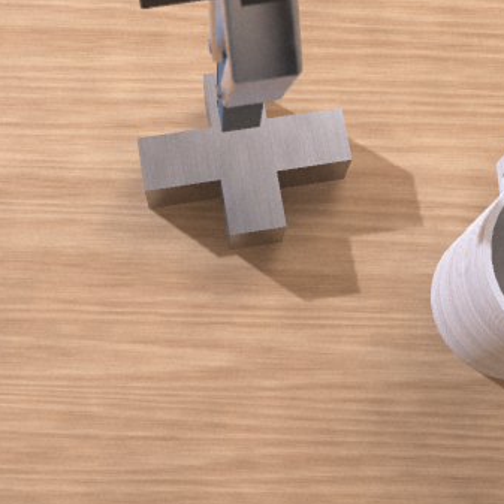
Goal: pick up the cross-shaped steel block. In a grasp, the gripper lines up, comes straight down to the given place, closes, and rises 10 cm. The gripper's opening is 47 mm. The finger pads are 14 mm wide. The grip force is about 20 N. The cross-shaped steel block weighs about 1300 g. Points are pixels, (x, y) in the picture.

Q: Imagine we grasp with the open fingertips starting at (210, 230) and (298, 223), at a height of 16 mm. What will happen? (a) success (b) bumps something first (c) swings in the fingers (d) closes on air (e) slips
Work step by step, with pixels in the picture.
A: Way in: clear.
The fingers overlap it by 17 mm from their tips.
Width at the pads: 29 mm
Once gripped, the pads press on it head-on.
Weight: about 1300 g
Center of mass: (243, 159), 40 mm horizontally from the middle of where it's gripped
That's more twist than the pads can resist.
Answer: c
